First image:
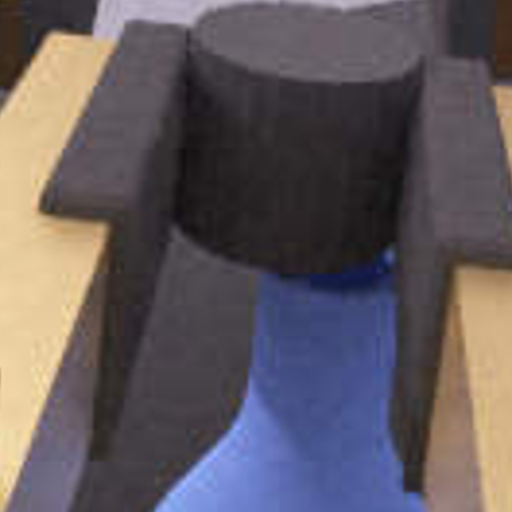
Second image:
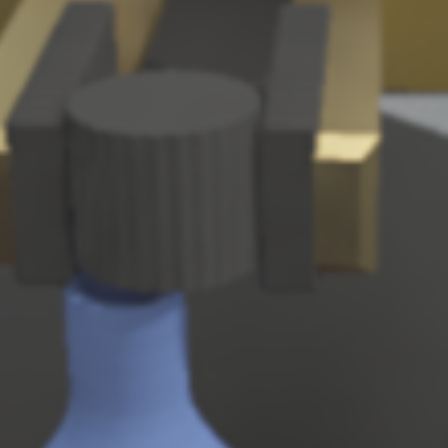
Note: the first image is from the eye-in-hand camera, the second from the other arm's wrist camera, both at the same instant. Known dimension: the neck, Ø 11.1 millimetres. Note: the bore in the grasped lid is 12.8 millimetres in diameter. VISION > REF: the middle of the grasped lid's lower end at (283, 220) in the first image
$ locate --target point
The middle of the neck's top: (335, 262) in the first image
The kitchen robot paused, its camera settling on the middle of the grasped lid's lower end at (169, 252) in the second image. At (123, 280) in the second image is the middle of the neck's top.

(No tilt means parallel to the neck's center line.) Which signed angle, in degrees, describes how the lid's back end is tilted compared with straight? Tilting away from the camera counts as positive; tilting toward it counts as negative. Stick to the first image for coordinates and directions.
-2°

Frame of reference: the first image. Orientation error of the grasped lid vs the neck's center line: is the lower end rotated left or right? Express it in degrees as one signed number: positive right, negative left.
-1

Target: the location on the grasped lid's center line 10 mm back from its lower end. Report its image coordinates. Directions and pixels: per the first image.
(299, 98)

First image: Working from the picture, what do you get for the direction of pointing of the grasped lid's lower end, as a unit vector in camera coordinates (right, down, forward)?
[-0.14, 0.95, 0.28]

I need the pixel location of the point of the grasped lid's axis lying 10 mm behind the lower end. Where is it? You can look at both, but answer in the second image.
(165, 150)

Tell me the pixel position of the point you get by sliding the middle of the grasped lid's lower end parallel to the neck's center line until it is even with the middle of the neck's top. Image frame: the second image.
(170, 281)

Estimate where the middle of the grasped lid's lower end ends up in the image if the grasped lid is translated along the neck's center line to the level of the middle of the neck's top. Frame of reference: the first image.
(279, 256)
